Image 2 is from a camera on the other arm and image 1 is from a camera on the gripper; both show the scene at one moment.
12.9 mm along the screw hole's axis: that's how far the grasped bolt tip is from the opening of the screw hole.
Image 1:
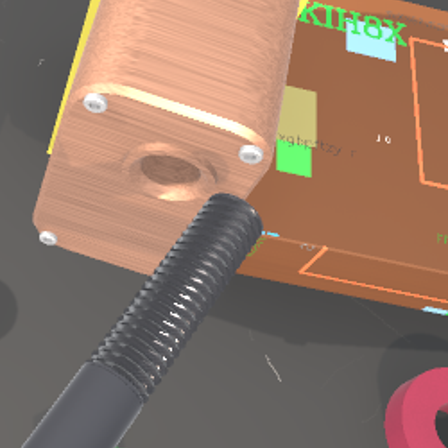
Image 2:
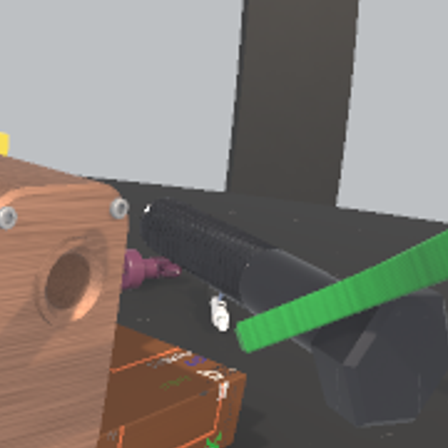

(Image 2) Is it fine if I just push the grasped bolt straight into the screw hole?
No. Tilt the grasped bolt's back end 6° up in the image and 20° away from the camera, pivoting on its leading end. Shift the grasped bolt 18 mm down in the image and 6 mm toward the camera. Then push it straight in.
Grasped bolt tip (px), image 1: (235, 215)
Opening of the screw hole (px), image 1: (168, 178)
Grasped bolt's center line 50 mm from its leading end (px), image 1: (79, 432)
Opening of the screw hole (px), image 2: (74, 284)
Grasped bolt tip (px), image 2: (163, 223)
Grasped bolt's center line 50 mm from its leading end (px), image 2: (297, 299)
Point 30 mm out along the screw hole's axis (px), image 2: (177, 329)
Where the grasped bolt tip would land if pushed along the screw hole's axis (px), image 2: (120, 210)
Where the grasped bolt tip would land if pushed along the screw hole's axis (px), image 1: (246, 158)
